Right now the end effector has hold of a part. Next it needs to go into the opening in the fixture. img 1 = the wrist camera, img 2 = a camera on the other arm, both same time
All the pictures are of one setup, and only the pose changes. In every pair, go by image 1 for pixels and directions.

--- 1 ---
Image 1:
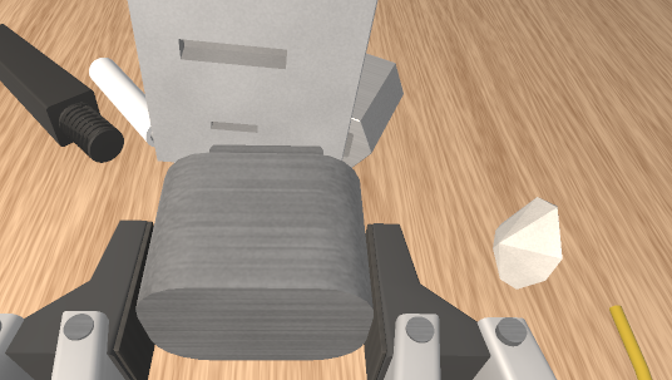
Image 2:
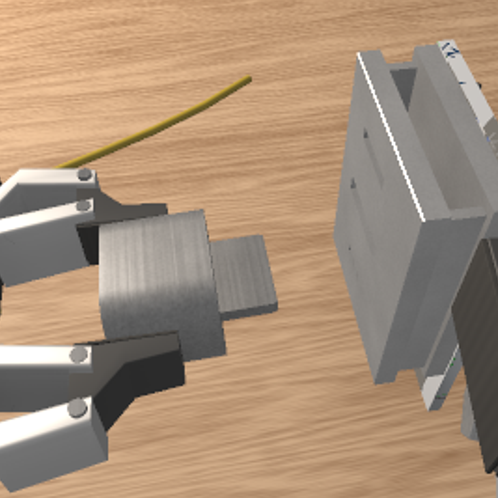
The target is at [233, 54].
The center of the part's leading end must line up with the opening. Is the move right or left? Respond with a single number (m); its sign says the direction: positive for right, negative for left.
-0.0114

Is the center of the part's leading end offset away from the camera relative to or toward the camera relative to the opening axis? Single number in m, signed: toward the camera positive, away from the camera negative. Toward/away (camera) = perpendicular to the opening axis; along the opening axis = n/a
-0.0061

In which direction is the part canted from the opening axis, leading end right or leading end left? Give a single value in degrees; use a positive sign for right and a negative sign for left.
-1

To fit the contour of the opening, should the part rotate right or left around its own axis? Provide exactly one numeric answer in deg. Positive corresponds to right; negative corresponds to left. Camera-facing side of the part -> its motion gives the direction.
4

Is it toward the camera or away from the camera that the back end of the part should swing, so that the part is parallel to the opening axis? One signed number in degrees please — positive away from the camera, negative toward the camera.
-3

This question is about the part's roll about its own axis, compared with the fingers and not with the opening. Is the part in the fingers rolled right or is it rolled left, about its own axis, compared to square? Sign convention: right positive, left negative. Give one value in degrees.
0

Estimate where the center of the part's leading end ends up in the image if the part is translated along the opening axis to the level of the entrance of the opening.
[272, 80]

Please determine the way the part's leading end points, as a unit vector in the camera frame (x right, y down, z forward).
[-0.01, -0.81, 0.58]

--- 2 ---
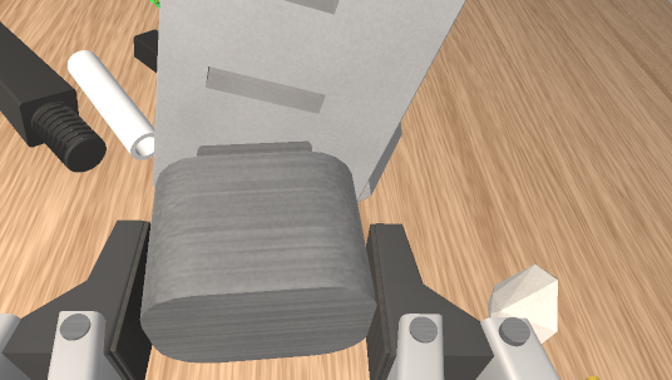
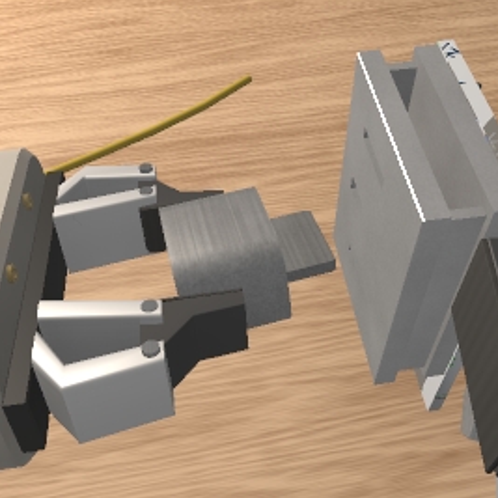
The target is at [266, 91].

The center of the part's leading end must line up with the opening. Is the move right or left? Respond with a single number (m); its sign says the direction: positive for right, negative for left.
0.0014

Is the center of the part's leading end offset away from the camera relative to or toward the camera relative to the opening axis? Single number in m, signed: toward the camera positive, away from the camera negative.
-0.0088

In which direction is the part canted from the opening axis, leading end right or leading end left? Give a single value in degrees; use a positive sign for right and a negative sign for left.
-5

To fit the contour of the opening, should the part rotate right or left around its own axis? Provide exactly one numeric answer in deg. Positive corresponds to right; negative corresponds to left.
14

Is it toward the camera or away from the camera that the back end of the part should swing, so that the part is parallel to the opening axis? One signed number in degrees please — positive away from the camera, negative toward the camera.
-4

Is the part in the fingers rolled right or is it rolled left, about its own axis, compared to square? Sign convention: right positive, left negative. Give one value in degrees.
0

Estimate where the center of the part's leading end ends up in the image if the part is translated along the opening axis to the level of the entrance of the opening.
[258, 119]

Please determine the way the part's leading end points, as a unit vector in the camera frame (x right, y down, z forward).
[-0.09, -0.83, 0.56]

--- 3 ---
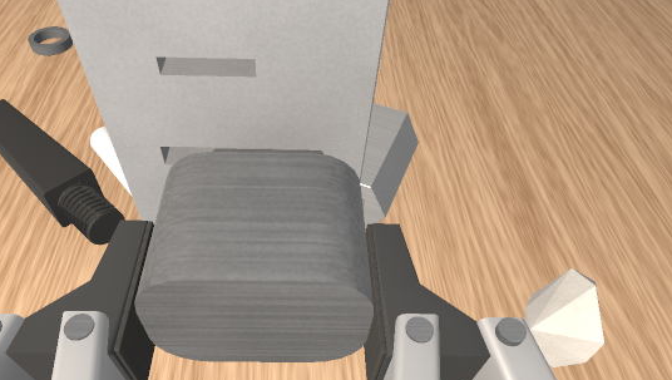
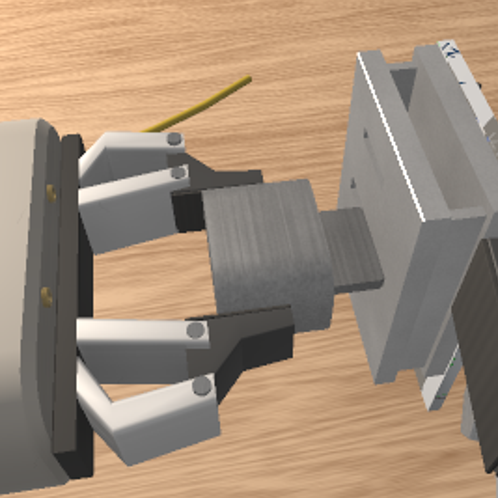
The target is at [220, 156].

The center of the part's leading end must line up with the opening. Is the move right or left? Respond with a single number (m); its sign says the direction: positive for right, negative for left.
-0.0117

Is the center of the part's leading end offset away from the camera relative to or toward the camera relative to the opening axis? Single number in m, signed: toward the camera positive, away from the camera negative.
0.0026

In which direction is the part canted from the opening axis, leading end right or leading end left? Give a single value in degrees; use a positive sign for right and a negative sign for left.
0

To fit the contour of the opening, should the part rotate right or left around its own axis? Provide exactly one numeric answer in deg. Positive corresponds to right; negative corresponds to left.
0

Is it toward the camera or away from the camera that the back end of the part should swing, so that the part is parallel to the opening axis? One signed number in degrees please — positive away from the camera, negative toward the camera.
0

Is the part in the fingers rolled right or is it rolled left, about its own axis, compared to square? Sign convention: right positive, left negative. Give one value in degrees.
0

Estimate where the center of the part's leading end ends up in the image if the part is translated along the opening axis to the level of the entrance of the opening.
[268, 155]

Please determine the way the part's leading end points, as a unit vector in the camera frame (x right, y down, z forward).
[0.00, -0.78, 0.62]

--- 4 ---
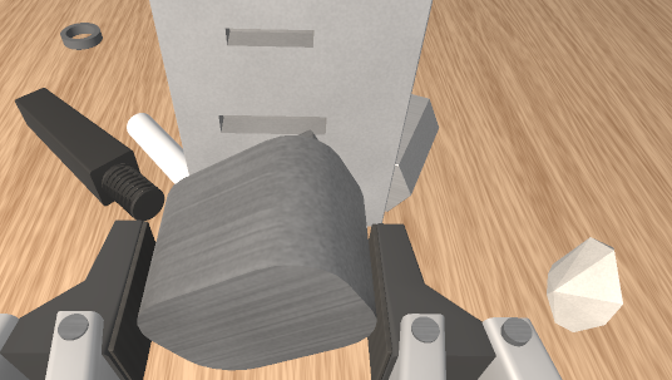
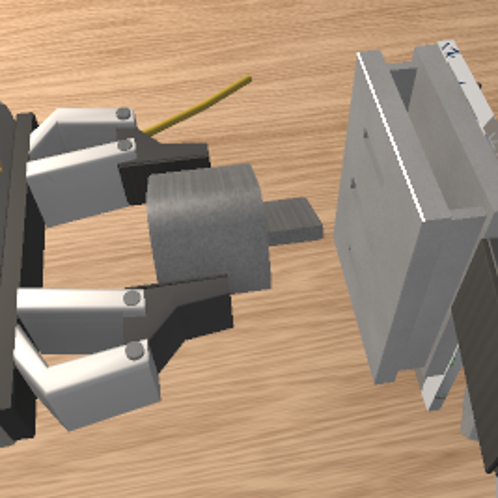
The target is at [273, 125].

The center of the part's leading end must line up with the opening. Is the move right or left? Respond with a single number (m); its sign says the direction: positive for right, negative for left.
0.0006

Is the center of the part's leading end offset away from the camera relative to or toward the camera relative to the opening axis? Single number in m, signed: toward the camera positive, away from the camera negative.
0.0021

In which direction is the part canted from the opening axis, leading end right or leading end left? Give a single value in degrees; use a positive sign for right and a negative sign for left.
0

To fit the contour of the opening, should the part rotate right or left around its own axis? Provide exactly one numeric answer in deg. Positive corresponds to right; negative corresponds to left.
31

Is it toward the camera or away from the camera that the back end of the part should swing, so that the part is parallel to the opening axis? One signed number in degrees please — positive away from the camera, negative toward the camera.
-1

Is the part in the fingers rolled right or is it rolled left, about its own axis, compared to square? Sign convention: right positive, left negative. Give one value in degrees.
-31

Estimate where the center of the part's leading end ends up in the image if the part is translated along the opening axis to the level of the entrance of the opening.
[271, 118]

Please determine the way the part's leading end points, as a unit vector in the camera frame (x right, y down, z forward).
[-0.01, -0.78, 0.62]
